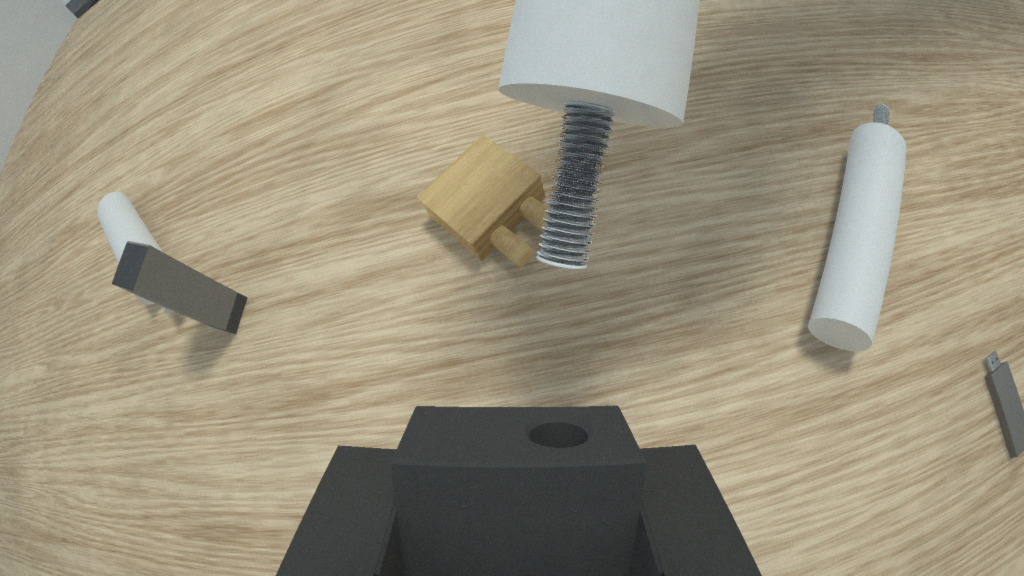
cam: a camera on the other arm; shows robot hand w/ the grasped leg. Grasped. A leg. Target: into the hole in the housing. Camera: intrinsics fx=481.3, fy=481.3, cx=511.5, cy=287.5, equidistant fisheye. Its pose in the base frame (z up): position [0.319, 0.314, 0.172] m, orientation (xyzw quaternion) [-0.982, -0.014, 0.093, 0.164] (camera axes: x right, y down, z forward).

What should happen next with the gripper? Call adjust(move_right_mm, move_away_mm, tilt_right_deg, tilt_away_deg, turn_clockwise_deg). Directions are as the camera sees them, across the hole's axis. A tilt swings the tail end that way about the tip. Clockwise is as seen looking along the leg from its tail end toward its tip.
adjust(0.3, -2.8, -10, 3, 0)
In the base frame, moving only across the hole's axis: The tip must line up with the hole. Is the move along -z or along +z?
+z
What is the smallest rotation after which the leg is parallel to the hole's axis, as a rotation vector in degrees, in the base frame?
[-2, -5, 9]
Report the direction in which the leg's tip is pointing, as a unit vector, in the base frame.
[-0.21, -0.83, -0.51]
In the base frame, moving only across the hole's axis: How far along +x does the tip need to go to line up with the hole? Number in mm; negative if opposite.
+1
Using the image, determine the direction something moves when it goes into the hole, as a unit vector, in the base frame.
[-0.04, -0.87, -0.49]
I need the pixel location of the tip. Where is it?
(561, 263)
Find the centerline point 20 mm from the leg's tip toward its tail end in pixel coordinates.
(586, 131)
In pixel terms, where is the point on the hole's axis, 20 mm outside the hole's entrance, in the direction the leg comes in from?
(562, 309)
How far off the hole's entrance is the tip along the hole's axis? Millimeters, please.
26 mm
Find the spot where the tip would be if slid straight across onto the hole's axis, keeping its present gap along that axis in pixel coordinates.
(563, 266)
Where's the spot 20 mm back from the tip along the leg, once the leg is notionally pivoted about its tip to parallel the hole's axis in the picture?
(562, 130)
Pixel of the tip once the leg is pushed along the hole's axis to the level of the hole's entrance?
(557, 423)
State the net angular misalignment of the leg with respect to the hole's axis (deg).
10
